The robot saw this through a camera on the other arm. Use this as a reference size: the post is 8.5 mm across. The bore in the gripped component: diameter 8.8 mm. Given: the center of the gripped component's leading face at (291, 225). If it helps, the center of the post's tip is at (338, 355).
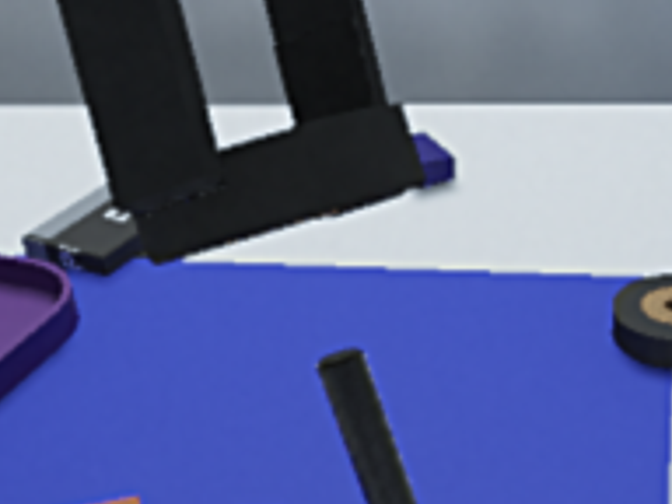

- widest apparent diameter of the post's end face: 42 px
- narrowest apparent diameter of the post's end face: 9 px
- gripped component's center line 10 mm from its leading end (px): (270, 163)
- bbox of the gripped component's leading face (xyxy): [151, 184, 427, 267]
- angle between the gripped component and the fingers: 9°
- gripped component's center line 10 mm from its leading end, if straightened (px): (269, 163)
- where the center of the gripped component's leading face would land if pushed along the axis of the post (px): (338, 355)
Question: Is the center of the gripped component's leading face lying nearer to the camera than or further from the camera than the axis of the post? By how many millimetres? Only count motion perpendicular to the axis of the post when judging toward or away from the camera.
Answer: Hard to tell from this view: somewhere between 9.0 mm nearer and 2.0 mm further. A closer look or another angle would help.
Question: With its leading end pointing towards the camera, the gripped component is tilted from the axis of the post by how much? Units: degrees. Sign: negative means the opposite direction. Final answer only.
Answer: 8
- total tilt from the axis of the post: 8°
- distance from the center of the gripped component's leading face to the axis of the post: 0.1 mm
